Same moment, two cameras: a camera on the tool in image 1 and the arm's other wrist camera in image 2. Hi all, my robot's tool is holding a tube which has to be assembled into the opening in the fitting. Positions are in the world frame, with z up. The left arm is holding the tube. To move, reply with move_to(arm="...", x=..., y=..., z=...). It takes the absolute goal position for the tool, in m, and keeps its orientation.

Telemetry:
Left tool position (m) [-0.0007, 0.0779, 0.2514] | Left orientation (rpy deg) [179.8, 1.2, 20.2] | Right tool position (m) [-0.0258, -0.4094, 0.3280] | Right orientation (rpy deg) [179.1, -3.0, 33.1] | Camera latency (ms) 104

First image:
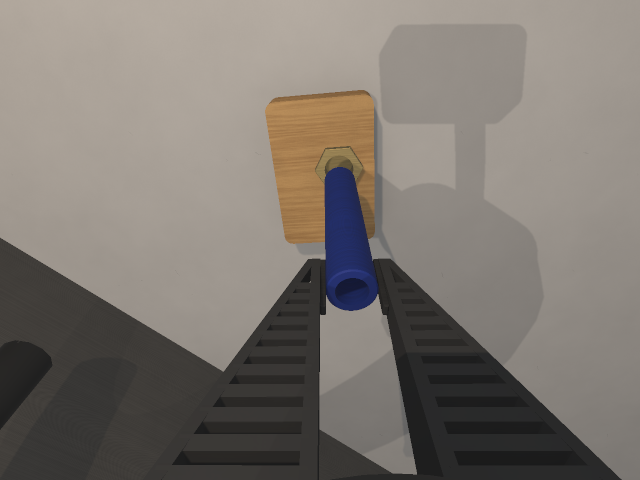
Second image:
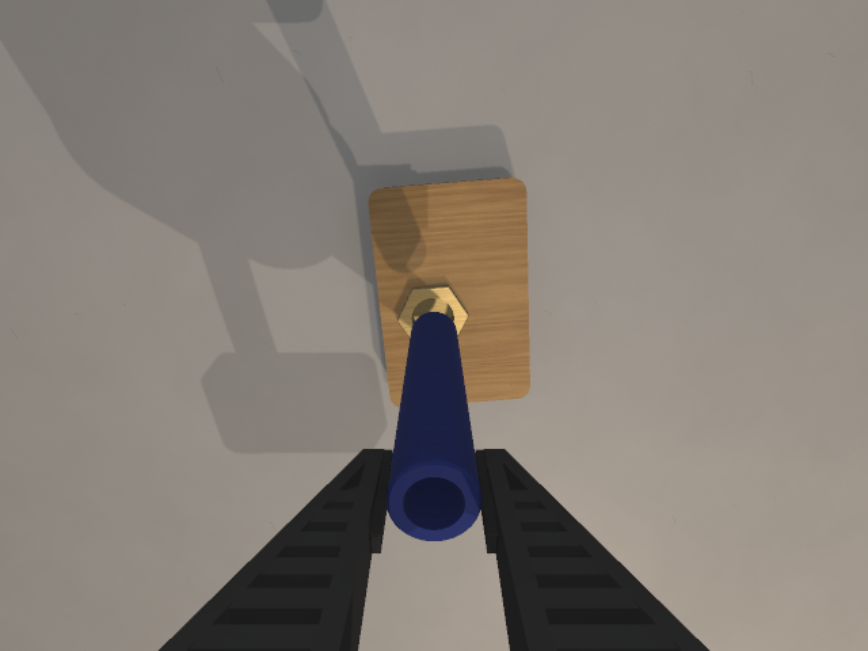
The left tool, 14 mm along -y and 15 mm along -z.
move_to(arm="left", x=-0.0007, y=0.0639, z=0.2364)
